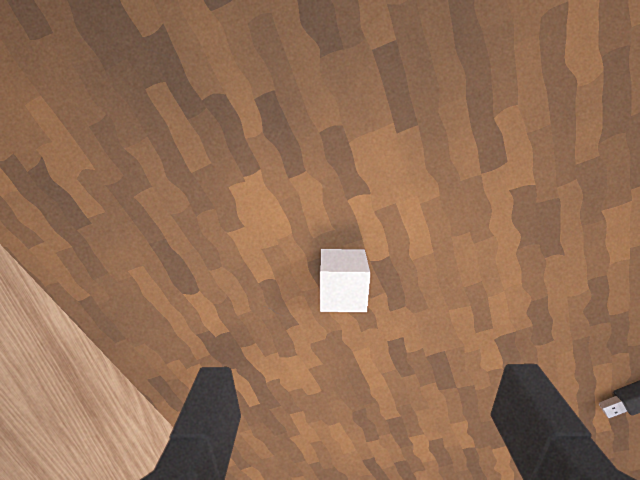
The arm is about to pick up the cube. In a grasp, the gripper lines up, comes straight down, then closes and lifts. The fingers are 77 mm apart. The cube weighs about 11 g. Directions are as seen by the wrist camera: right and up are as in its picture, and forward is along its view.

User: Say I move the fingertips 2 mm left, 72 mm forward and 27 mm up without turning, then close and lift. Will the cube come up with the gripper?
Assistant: Yes.

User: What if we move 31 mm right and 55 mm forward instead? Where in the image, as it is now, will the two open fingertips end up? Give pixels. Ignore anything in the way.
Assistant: (332, 336) and (496, 334)

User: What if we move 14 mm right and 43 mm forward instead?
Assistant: (295, 344) and (473, 342)

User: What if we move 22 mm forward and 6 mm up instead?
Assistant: (252, 348) and (462, 345)

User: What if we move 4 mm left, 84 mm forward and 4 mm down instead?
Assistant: (268, 327) and (405, 326)

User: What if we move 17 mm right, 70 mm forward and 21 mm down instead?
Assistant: (304, 368) and (453, 367)
